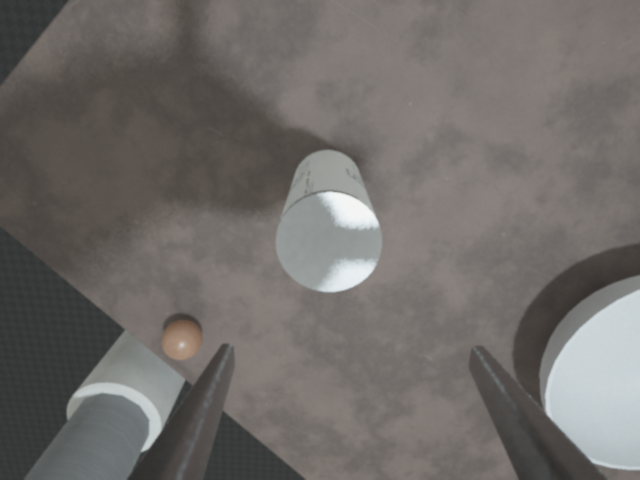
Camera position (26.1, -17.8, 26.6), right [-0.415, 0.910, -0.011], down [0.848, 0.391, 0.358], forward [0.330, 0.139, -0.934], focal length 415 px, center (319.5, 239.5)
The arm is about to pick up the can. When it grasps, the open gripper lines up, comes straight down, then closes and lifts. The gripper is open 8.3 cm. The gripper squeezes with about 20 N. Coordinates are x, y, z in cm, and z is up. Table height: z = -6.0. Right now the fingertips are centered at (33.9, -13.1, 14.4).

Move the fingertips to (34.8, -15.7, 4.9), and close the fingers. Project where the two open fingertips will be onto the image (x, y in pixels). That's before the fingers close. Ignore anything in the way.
(220, 246) and (367, 247)

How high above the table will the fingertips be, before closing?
10.9 cm

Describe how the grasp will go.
A finger hits the can on the way in.

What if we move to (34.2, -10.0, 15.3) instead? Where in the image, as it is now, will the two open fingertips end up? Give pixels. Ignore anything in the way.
(311, 408) and (552, 411)
